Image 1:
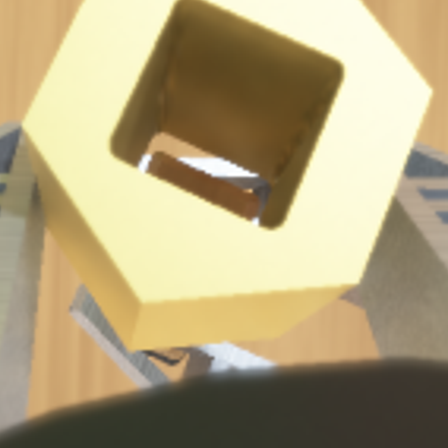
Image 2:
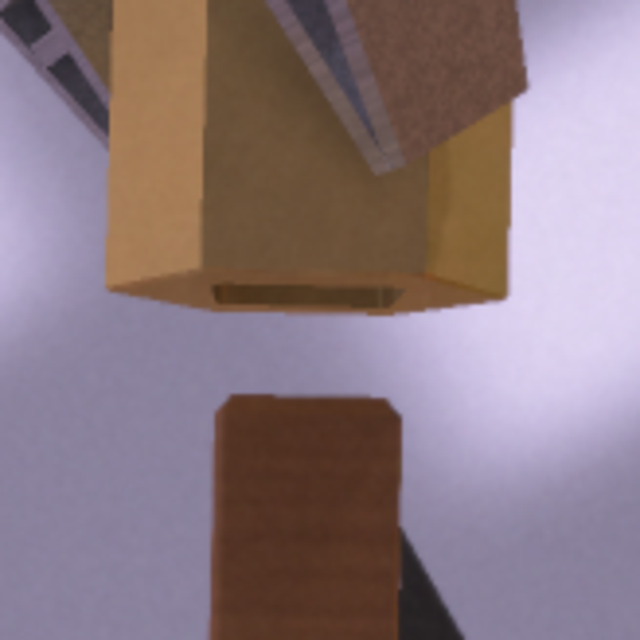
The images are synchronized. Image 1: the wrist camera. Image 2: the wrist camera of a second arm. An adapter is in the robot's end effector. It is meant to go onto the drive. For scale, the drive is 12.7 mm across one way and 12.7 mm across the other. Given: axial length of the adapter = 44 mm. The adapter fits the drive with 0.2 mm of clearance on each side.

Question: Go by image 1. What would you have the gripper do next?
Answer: It's lined up and straight, so push it straight on.
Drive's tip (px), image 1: [185, 225]
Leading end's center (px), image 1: [189, 215]
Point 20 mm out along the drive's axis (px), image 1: [198, 191]
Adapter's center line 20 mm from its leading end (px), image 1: [203, 176]
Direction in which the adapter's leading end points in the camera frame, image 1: [-0.02, 0.39, 0.92]
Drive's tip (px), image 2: [305, 399]
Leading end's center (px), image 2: [305, 296]
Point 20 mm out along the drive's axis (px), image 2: [311, 118]
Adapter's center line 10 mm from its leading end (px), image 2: [309, 156]
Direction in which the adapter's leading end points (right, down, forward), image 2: [-0.03, 1.00, -0.02]
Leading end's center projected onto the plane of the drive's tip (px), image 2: [303, 399]
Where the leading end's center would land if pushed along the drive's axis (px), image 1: [184, 226]
